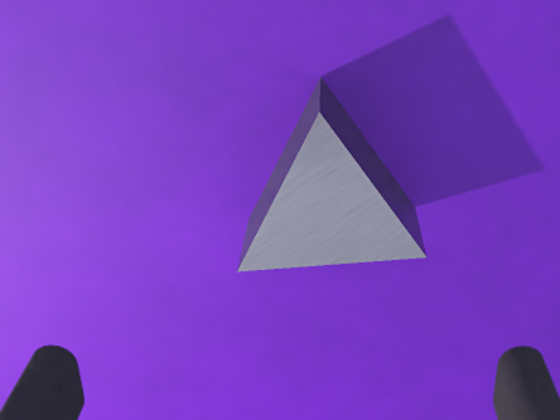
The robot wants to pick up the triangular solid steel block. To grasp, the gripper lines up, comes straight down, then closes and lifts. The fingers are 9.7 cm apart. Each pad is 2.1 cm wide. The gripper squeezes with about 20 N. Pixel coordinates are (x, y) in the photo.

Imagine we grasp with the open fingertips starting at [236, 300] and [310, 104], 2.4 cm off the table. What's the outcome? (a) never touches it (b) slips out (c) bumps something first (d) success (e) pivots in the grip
c
